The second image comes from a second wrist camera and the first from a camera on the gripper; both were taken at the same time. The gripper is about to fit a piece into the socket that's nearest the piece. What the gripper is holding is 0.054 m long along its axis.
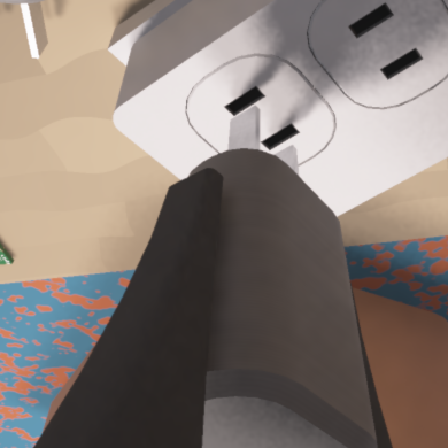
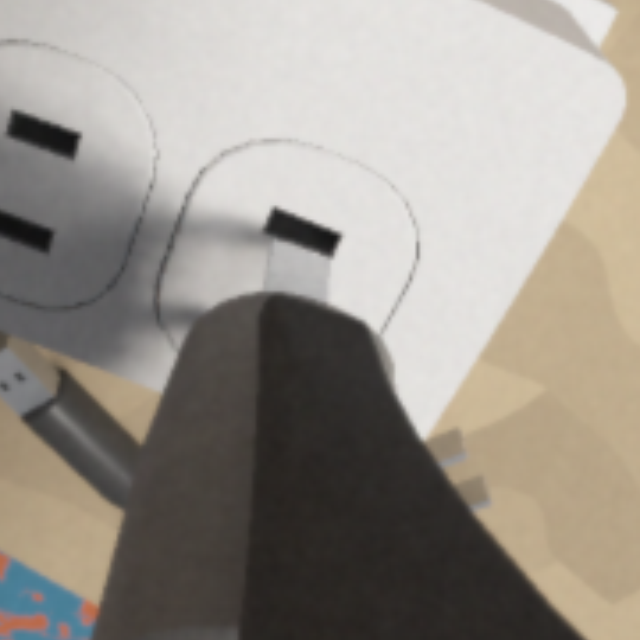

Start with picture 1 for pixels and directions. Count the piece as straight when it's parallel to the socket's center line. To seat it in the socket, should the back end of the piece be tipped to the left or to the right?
right

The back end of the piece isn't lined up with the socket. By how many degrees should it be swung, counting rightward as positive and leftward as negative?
+4°

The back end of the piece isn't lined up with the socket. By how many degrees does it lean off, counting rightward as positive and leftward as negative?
-4°
